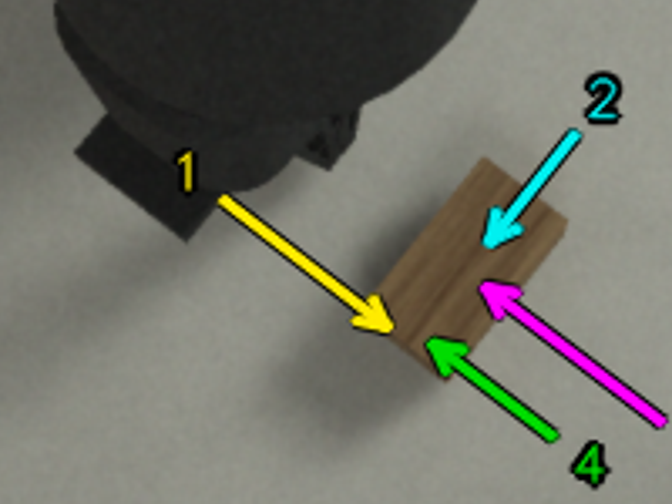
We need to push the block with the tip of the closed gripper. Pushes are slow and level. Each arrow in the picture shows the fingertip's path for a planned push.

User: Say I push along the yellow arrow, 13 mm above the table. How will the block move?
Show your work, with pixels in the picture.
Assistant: The push goes from (224, 200) to (386, 326).
In the picture, it goes mostly right.
The center of mass is at (464, 271).
The push's line passes below the center of mass.
Pushing right, below the center of mass, turns it counterclockwise.
Answer: It slides, and turns counterclockwise by about 15° (seen from above).
